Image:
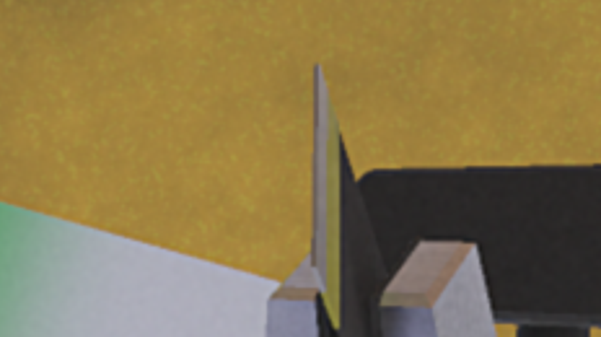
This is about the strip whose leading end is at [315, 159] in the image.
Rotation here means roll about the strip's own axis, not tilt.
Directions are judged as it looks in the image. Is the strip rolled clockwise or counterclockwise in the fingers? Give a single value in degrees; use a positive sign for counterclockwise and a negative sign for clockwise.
15

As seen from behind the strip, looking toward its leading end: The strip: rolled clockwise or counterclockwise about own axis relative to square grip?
Clockwise

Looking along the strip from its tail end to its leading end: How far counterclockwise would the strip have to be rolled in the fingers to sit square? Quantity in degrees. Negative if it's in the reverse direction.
15

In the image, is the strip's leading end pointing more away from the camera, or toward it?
Toward
